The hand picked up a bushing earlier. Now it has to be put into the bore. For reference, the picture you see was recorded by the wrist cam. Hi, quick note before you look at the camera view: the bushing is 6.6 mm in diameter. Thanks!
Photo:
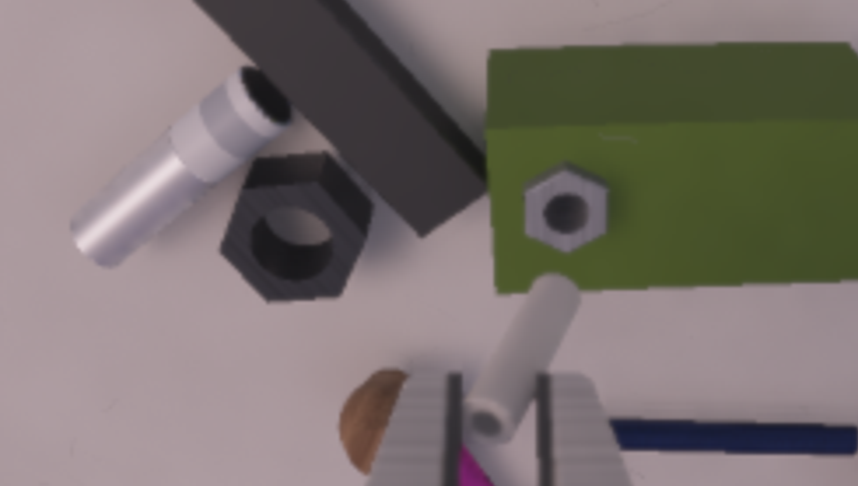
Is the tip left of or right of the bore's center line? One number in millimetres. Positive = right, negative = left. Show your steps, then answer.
Tip at (556, 296), bore at (566, 213)
Gap along the axis ≈ 32.4 mm
Pushed straight in, it lands at (547, 180)
Its miss has a component of 16.4 px left
Scale that way ≈ 6.41 px/mm
Offset = 16.4 / 6.41 = 2.6 mm
Answer: -2.6
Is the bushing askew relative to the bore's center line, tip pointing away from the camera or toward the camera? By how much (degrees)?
away, 2 deg
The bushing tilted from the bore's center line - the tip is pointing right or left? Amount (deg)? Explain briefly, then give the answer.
Tip at (556, 296)
20 mm back along its center line: (506, 386)
If it were straight, that would be at (563, 392)
The difference has a component of 56.3 px left
At about 8.75 px/mm, that's 56.3 / 8.75 = 6.4 mm
Its back end leans asin(6.4 / 20) = 19° that way, so its tip points right
Answer: right, 19 deg
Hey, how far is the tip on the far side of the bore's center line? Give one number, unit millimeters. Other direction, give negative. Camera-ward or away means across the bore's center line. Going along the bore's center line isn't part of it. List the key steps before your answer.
Tip at (556, 296), bore at (566, 213)
Gap along the axis ≈ 32.4 mm
Pushed straight in, it lands at (547, 180)
Its miss has a component of 34.8 px toward the camera
Scale that way ≈ 5.62 px/mm
Offset = 34.8 / 5.62 = 6.2 mm
Answer: -6.2
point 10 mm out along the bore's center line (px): (570, 246)
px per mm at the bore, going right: 6.3
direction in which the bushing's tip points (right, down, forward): [0.32, -0.53, 0.78]
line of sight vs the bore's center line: 29 deg
